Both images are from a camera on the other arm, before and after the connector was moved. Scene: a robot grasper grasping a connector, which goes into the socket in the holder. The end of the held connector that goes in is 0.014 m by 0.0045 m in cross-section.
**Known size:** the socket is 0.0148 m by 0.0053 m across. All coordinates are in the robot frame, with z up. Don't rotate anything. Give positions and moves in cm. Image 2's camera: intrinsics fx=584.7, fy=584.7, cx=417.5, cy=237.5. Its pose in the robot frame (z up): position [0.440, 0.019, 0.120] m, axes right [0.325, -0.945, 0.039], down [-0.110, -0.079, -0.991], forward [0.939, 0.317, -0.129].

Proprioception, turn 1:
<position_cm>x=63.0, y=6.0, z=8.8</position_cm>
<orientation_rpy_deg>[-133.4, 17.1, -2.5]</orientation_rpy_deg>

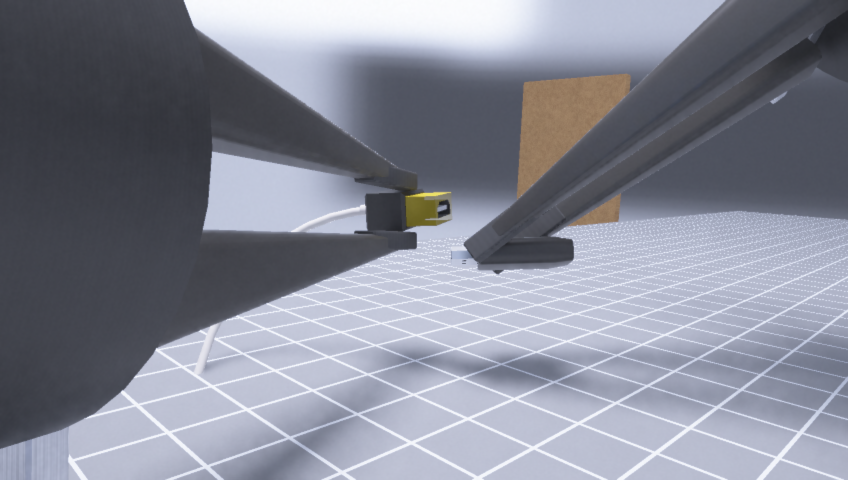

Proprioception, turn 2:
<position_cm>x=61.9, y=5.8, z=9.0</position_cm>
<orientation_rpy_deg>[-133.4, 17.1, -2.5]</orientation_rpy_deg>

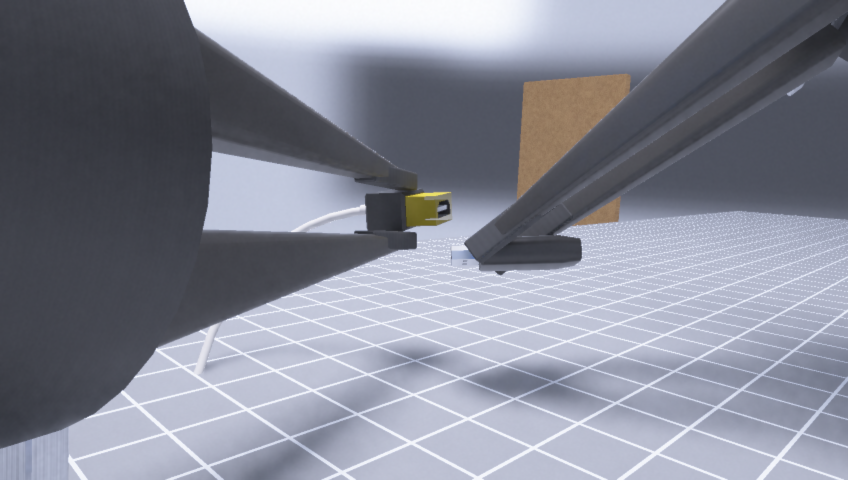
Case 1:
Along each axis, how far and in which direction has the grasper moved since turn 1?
x=-1.1, y=-0.2, z=0.2
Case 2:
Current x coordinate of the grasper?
61.9 cm
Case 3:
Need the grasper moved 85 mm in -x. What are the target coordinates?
x=53.4, y=5.8, z=9.0
